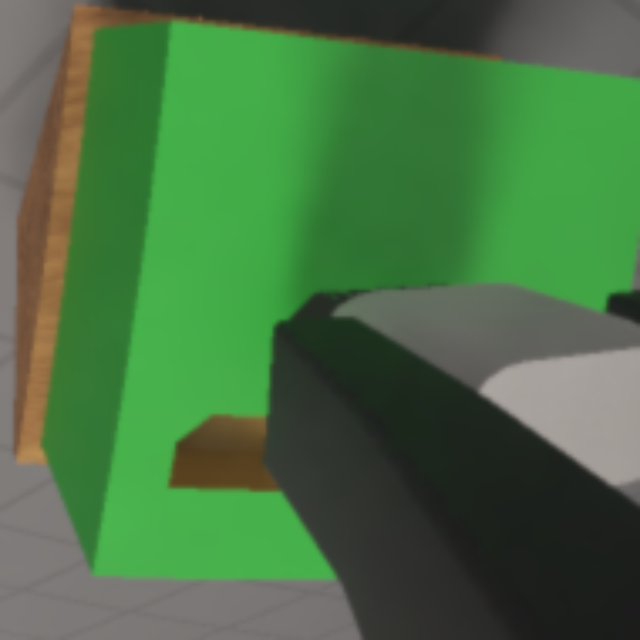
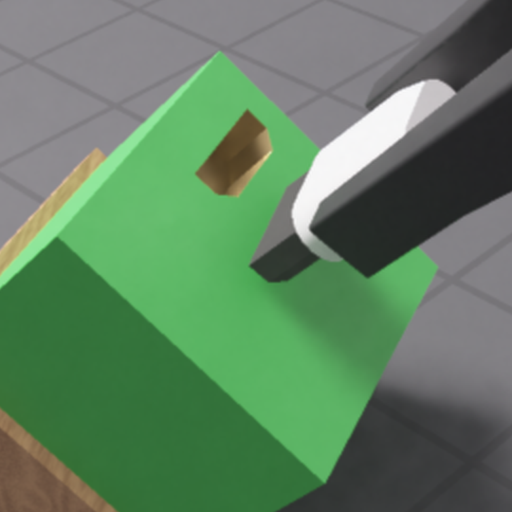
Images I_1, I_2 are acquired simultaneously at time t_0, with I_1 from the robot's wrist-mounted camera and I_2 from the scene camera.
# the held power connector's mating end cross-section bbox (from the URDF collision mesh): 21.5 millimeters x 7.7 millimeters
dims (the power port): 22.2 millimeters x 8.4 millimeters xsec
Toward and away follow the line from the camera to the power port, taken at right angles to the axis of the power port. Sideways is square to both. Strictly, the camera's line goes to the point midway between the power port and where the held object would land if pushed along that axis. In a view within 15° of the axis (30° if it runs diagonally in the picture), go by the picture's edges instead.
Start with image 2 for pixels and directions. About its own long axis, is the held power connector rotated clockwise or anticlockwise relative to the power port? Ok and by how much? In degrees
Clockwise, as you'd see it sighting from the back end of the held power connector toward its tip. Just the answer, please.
anticlockwise, 6.4°
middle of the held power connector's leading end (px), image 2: (283, 239)
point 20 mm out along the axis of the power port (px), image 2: (306, 98)
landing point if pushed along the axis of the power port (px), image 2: (279, 242)
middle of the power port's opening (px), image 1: (274, 454)
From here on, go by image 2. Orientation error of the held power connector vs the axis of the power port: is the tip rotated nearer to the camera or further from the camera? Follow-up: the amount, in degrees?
nearer, 0.8°
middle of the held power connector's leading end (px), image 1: (378, 324)
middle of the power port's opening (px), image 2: (238, 156)
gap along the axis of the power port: 1.1 mm
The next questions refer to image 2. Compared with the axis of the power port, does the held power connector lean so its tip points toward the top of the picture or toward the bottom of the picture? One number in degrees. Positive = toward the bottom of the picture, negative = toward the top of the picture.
-1.3
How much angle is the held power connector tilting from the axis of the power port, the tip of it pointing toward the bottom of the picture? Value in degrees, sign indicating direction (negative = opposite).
-1.3
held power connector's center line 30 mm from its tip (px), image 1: (518, 394)
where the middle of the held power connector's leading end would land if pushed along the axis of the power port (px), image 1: (373, 321)
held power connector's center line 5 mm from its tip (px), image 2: (301, 226)
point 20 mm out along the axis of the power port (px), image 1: (342, 525)
